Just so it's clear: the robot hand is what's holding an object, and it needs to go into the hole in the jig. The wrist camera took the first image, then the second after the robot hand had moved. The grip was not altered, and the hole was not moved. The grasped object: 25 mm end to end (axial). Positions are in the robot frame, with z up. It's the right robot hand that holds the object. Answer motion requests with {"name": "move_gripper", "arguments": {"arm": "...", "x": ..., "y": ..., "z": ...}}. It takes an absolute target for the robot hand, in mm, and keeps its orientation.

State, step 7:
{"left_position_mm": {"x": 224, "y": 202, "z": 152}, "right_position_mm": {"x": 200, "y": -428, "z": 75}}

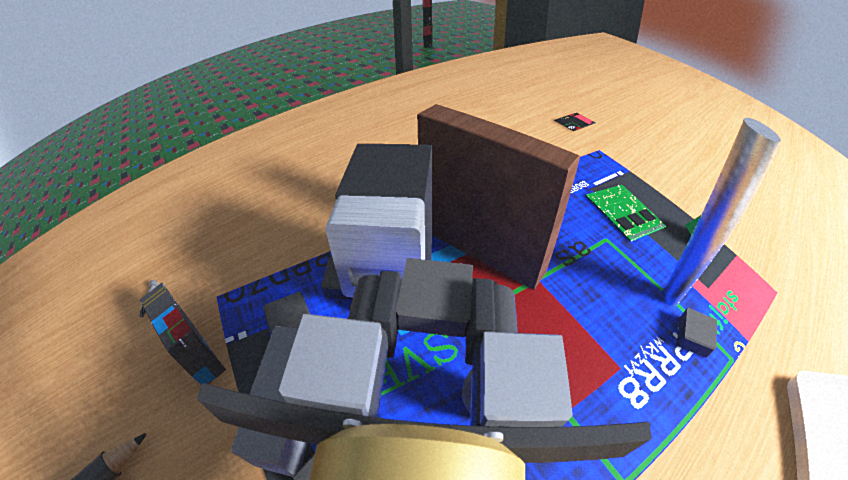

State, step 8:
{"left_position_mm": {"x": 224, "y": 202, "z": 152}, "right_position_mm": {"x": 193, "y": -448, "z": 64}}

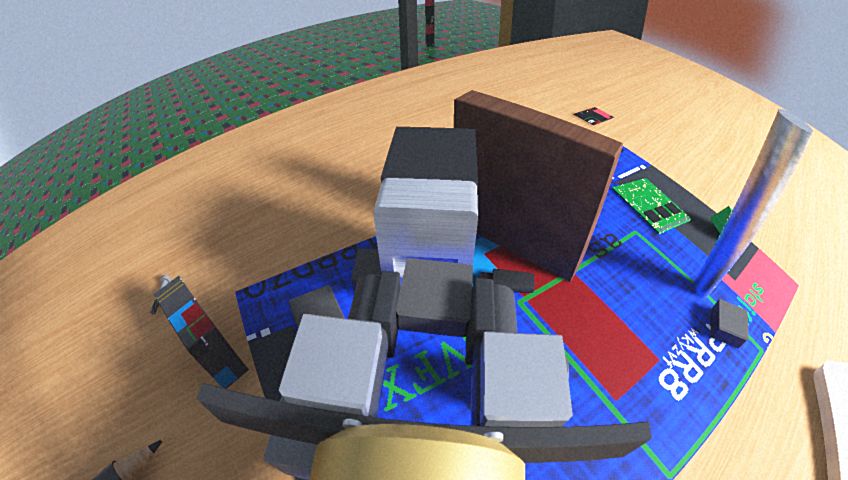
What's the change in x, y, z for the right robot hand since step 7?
{"x": -7, "y": -20, "z": -11}
